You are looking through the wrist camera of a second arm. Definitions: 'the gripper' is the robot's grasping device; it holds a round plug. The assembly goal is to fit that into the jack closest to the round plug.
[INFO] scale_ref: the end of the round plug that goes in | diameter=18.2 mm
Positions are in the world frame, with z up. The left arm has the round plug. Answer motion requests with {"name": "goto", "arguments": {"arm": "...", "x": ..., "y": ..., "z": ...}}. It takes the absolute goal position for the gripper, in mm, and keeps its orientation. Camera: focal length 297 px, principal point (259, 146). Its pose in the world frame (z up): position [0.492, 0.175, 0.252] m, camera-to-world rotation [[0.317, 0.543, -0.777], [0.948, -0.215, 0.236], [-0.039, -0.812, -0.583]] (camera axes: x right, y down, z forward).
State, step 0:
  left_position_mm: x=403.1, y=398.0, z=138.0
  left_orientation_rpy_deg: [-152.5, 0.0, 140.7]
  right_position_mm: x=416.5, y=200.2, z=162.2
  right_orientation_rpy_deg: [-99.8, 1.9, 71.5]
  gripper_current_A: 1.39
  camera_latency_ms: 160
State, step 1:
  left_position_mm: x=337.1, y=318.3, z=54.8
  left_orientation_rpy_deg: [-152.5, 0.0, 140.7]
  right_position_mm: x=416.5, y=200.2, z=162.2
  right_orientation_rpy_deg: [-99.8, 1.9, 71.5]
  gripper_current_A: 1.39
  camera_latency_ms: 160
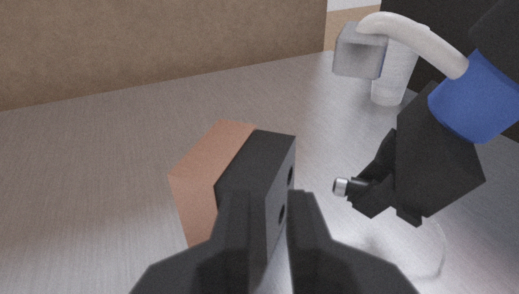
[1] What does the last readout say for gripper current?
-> 1.39 A
